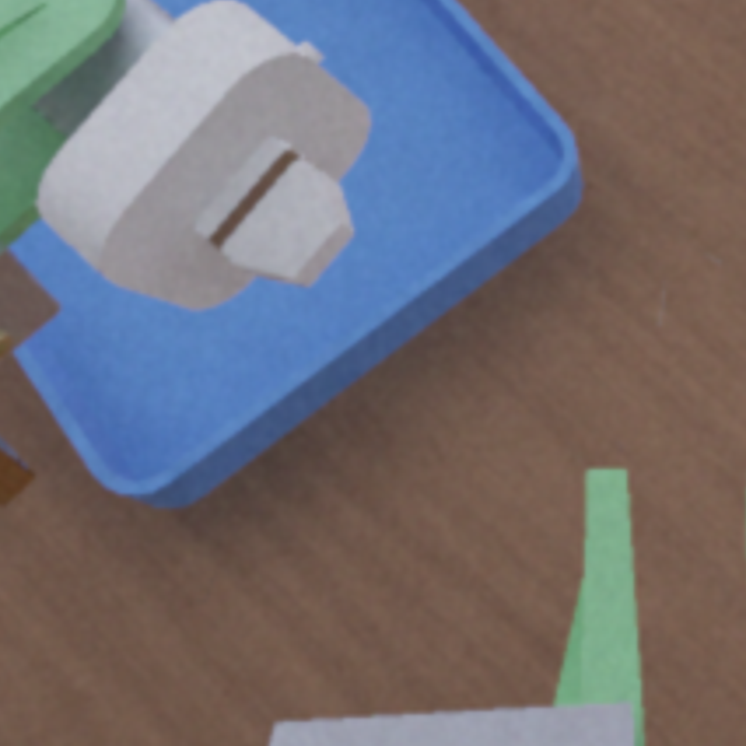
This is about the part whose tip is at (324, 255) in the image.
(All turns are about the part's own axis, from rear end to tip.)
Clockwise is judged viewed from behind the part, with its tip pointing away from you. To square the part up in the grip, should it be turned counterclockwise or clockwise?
Counterclockwise
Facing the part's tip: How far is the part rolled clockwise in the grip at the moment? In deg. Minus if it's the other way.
-18
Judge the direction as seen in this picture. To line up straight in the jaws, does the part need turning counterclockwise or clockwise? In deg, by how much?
18 deg clockwise
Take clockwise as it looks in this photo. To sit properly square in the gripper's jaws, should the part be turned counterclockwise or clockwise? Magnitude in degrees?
18 deg clockwise
